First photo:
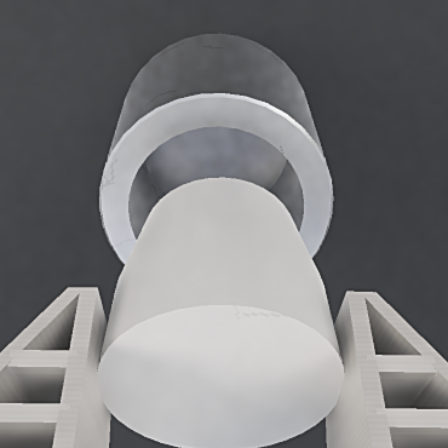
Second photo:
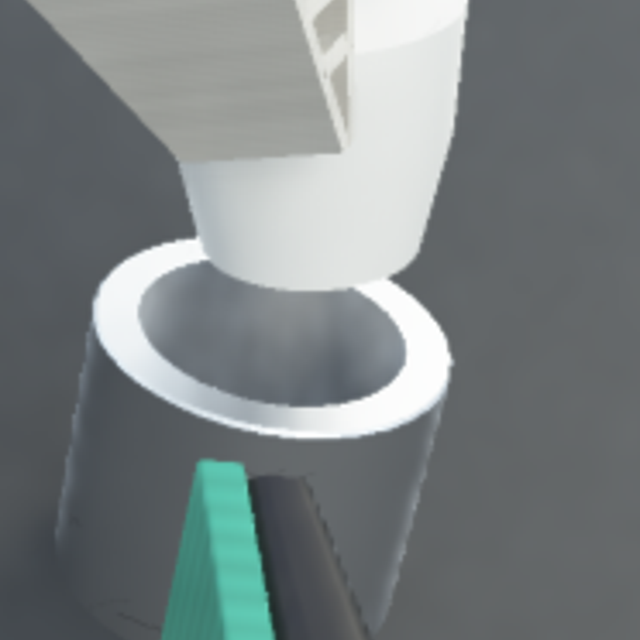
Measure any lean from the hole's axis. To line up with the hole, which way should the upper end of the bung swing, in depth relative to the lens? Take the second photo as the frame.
Toward the lens

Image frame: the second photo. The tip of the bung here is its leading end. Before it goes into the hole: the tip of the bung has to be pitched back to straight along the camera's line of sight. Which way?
Away from the lens

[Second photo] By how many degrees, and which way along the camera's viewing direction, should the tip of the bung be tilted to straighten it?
2° away from the camera

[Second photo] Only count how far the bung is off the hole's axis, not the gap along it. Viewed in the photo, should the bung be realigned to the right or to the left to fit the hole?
Left

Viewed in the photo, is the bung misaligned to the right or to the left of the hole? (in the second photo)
Right

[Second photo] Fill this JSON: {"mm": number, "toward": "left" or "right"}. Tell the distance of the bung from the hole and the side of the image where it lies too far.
{"mm": 2, "toward": "right"}

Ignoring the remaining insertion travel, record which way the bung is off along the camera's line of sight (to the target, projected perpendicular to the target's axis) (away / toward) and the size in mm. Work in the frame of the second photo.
Toward, 1 mm

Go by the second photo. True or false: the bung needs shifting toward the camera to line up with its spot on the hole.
False

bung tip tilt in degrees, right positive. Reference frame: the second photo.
10

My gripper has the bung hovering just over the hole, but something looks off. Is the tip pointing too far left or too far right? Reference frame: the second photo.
Too far right.
